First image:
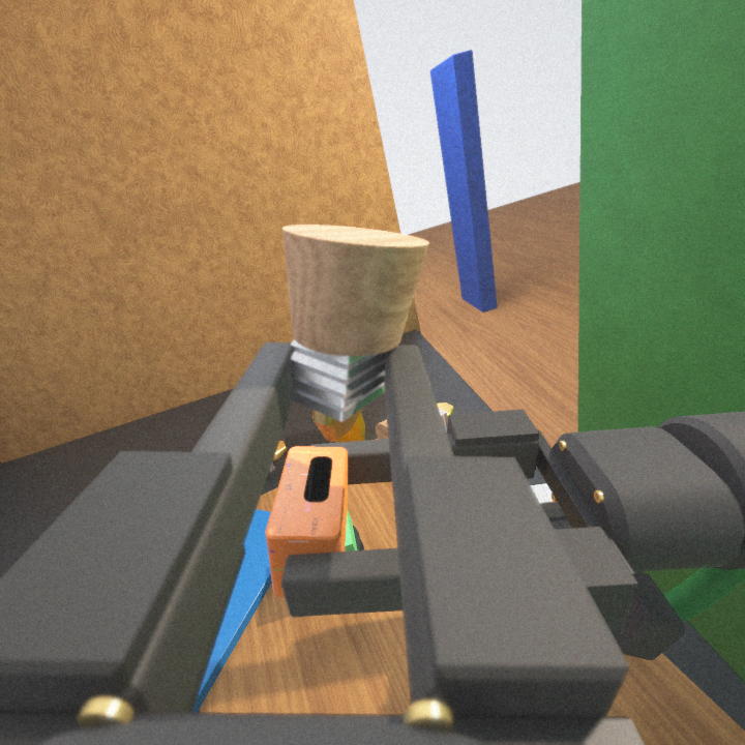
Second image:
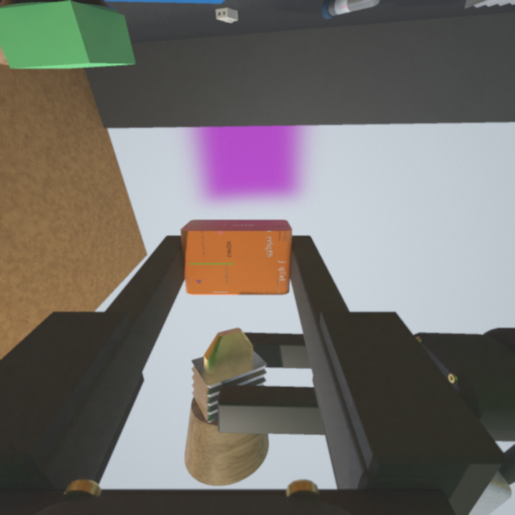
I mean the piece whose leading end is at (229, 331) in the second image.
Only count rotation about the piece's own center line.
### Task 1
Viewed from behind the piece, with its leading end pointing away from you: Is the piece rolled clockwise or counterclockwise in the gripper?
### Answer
Clockwise
